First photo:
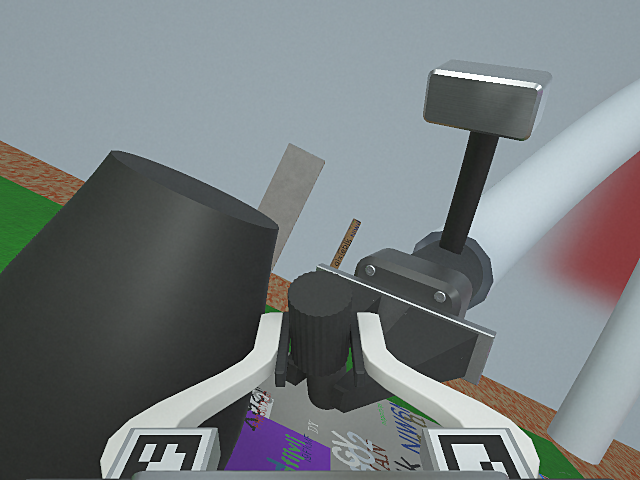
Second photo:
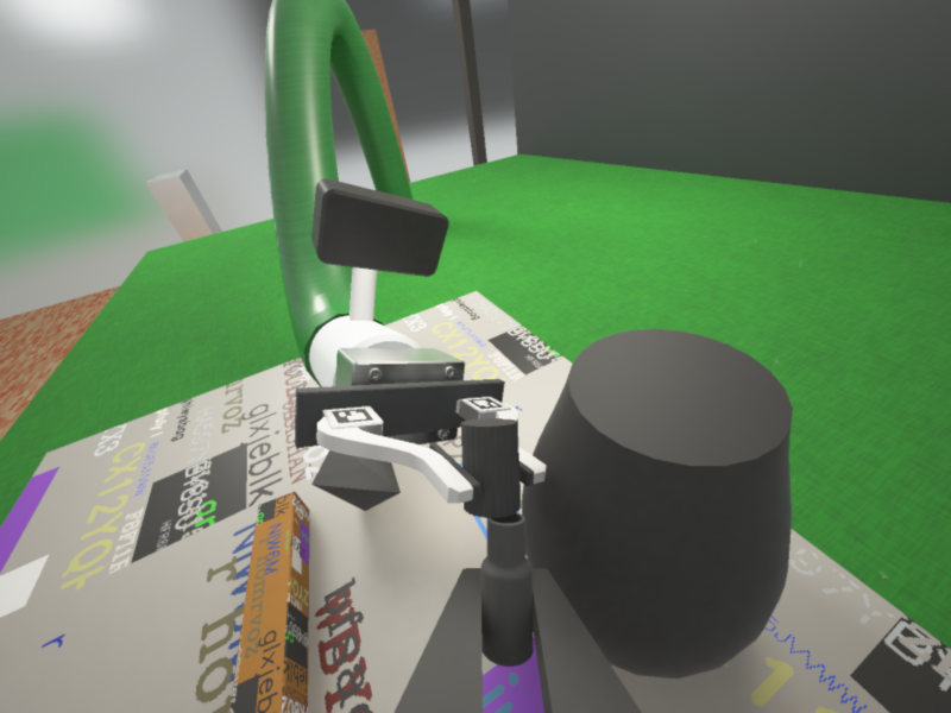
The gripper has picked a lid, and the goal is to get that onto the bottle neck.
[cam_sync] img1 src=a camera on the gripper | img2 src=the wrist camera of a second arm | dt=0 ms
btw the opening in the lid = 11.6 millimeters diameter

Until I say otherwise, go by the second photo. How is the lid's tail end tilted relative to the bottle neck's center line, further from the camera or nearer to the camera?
Nearer

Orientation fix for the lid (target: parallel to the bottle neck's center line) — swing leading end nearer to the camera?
Yes

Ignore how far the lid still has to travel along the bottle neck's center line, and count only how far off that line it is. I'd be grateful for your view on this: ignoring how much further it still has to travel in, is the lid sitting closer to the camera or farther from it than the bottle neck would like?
farther

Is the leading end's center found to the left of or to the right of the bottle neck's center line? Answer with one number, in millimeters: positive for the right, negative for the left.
-4

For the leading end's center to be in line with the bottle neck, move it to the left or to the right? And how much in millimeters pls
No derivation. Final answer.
Right, 4 mm

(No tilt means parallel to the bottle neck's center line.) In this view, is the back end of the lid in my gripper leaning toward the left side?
Yes

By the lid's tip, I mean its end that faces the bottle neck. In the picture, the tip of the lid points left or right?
right
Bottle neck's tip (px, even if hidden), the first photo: [323, 331]
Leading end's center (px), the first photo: [320, 352]
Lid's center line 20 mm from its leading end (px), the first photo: [320, 304]
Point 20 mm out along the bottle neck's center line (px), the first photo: [320, 285]
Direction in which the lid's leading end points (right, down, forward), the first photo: [0.00, 0.79, 0.62]
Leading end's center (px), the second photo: [492, 506]
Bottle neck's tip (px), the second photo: [506, 517]
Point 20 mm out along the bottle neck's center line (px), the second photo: [505, 443]
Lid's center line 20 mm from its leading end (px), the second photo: [489, 437]
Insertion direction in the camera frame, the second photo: [0.00, 1.00, -0.08]
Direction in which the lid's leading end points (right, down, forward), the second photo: [0.03, 1.00, -0.04]
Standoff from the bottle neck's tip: 1 mm
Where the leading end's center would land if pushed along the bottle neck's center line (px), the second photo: [492, 508]
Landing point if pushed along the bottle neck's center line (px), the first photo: [320, 353]

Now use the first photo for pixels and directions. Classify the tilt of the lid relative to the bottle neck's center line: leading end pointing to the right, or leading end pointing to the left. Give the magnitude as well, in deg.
Left, 3 deg
